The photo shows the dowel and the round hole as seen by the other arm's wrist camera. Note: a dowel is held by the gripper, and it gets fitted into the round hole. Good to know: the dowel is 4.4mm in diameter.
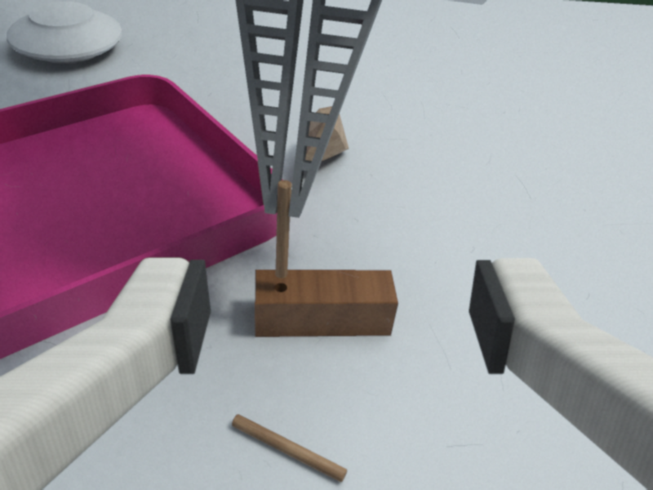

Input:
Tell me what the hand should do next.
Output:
It's lined up and straight, so slide it straight in.
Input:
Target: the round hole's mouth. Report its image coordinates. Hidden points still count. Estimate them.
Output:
(281, 287)
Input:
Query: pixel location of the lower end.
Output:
(281, 274)
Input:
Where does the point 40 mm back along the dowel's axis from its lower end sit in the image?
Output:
(284, 184)
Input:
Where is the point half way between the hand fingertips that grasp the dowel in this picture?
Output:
(283, 213)
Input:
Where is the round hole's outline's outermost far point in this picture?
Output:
(281, 282)
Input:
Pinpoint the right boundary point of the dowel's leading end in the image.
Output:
(287, 274)
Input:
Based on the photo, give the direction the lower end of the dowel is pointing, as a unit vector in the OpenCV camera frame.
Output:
[-0.08, 0.73, 0.68]
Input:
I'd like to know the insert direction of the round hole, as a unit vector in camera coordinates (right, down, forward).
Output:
[-0.08, 0.73, 0.68]
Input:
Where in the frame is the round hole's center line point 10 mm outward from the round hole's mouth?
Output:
(281, 268)
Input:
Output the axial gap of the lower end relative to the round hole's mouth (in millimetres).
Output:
7.0 mm
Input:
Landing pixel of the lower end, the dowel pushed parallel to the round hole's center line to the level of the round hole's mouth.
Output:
(280, 287)
